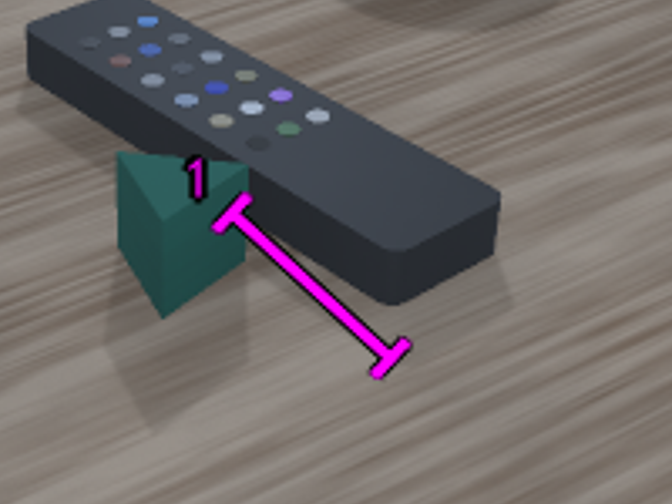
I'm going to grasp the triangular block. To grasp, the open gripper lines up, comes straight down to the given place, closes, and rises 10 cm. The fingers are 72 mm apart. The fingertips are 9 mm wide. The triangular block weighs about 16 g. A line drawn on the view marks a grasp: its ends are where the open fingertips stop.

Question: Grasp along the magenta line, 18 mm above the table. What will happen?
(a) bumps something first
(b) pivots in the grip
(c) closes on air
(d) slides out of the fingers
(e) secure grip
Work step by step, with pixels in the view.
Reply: Open fingertips: (232, 213) and (390, 358)
Way in: a finger hits the triangular block at (219, 175).
Answer: a
